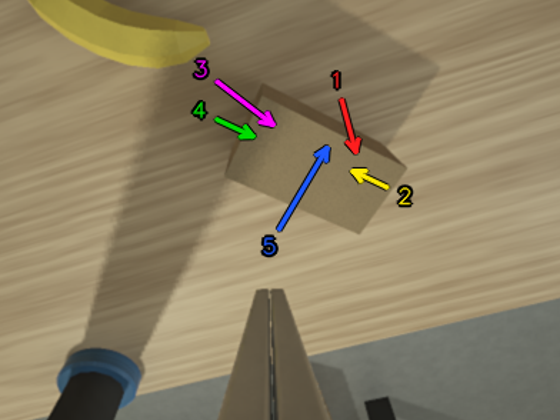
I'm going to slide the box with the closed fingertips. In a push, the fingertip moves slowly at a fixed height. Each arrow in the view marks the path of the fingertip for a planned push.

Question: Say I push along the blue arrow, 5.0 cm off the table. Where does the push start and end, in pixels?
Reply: From (279, 229) to (327, 148)

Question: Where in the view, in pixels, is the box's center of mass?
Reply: (310, 157)

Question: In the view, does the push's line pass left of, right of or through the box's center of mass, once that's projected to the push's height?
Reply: Through it

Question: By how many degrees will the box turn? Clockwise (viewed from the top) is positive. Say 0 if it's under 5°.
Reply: 0
